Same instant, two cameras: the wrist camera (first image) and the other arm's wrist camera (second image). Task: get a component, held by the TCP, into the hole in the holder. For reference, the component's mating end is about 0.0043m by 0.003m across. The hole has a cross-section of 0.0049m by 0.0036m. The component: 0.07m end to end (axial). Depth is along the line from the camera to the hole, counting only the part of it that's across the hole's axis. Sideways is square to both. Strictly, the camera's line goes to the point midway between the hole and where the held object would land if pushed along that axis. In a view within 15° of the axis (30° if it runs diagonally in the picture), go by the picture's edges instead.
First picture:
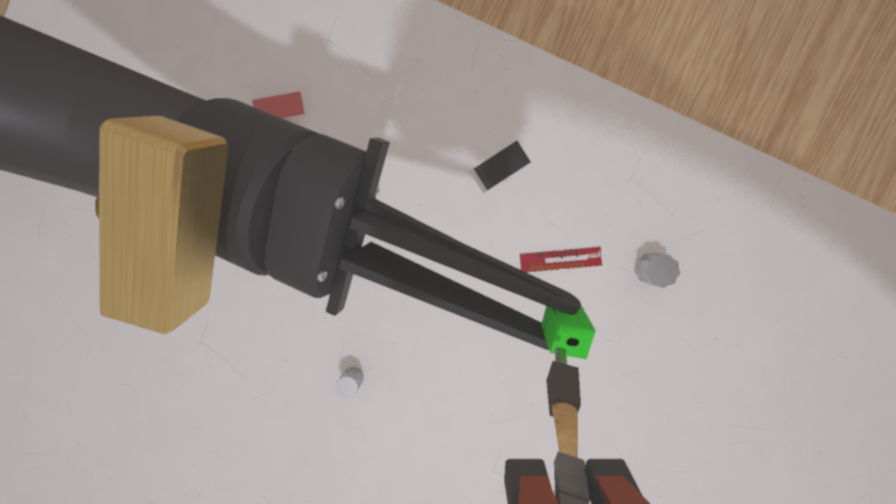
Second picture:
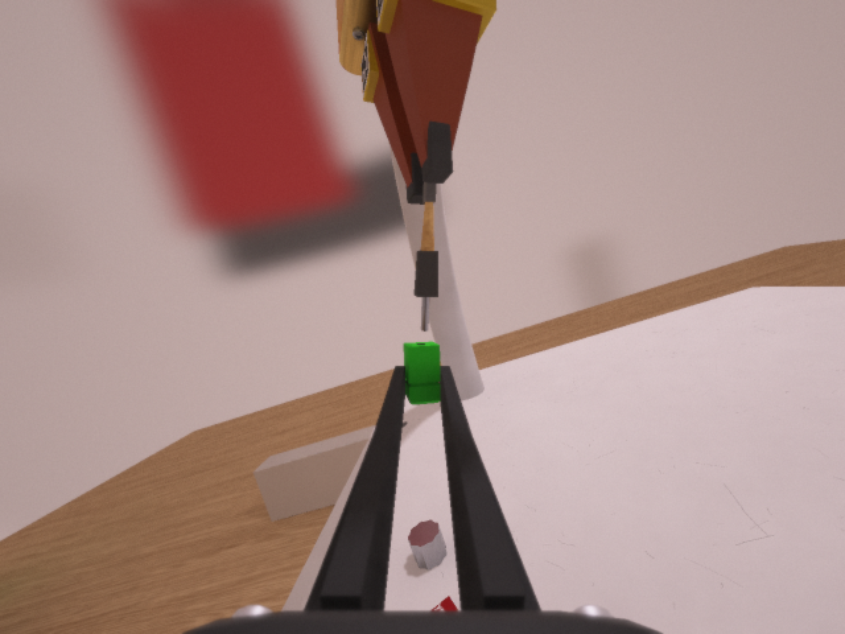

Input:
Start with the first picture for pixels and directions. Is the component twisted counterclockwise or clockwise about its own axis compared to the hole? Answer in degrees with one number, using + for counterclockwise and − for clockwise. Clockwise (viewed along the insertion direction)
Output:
-1
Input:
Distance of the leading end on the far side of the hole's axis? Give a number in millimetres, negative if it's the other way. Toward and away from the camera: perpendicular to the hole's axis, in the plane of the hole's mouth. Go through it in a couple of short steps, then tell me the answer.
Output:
The first picture: leading end at (560,350), hole at (572,342)
The second picture: leading end at (424,330), hole at (420,344)
Let g be the gap along the axis, d the offset away from the first picture's camera, and s the offset to the right in the first picture
s ≈ -5.4 mm
In the first picture it looks 1.3 mm out along the axis: 0.56 g + 0.83 d + 0.02 s = 1.3
In the second picture it looks 5.6 mm out along the axis: 0.99 g + 0.08 d + 0.09 s = 5.6
Solving: g = 6.4 mm, d = -2.6 mm
Final answer: -2.6
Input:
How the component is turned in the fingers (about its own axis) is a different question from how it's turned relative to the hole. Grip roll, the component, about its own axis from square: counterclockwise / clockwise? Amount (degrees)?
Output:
Clockwise, 10°
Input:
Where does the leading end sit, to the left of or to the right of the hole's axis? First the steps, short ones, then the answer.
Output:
Leading end at (560,350), hole at (572,342)
Gap along the axis ≈ 6.3 mm
Pushed straight in, it lands at (557,341)
Its miss has a component of 14.3 px left
Scale that way ≈ 2.64 px/mm
Offset = 14.3 / 2.64 = 5.4 mm
Final answer: Left
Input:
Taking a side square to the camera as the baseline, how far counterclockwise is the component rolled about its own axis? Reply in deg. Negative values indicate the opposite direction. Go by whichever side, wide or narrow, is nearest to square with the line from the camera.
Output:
-19
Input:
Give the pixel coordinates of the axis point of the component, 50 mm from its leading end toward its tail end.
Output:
(568,462)
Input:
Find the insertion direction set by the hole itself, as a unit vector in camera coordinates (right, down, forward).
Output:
[0.07, -0.33, 0.94]
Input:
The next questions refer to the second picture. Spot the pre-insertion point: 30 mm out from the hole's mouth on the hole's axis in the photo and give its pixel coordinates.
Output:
(418,273)
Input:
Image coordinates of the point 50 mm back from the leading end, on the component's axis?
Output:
(429,201)
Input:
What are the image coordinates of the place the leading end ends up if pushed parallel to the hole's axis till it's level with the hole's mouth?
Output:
(425,345)
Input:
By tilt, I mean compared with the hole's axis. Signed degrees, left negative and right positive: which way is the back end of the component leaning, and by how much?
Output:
+4°
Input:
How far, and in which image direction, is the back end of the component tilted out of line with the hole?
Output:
4° to the right
